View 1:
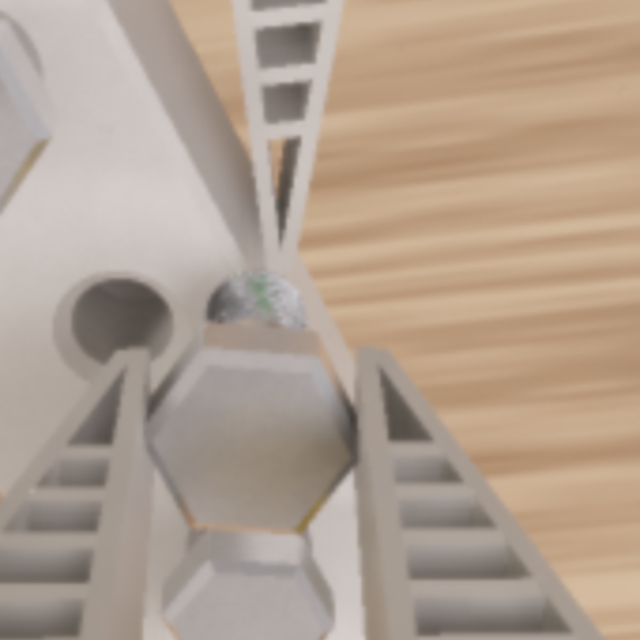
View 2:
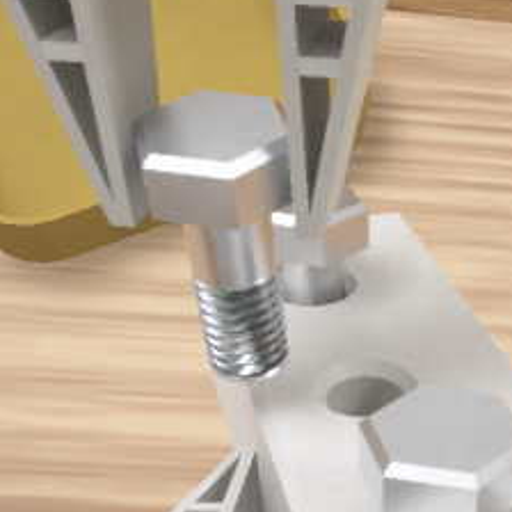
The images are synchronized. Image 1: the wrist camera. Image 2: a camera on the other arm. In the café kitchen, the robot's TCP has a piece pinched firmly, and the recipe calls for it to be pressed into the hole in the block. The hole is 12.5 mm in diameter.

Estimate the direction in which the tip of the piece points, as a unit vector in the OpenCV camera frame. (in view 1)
[-0.01, -0.42, 0.91]

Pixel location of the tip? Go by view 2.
x=249, y=358

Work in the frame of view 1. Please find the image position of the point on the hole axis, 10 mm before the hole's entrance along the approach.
x=115, y=375

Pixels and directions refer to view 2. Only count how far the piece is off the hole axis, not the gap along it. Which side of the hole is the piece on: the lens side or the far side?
the lens side

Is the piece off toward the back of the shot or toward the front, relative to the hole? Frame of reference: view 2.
Toward the front

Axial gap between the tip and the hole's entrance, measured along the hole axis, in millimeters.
7.4 mm

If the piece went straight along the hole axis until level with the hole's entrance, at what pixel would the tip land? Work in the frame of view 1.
x=255, y=286

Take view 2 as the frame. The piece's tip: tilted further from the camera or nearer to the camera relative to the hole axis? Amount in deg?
Further, 8°

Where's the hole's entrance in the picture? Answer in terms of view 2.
x=365, y=387

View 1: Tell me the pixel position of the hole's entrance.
x=121, y=332

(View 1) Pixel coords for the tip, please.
x=255, y=316

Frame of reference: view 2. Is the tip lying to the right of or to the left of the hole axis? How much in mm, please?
Left, 17.1 mm

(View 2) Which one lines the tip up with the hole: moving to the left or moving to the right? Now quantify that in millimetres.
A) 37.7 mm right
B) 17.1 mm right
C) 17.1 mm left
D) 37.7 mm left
B

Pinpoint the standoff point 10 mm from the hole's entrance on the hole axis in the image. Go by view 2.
x=364, y=330

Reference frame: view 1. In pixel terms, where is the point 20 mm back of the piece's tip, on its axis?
x=253, y=383

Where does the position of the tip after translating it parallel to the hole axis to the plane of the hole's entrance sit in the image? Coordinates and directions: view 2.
x=253, y=400

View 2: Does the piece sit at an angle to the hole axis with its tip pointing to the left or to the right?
Right

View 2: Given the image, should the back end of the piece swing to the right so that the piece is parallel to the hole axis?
Yes
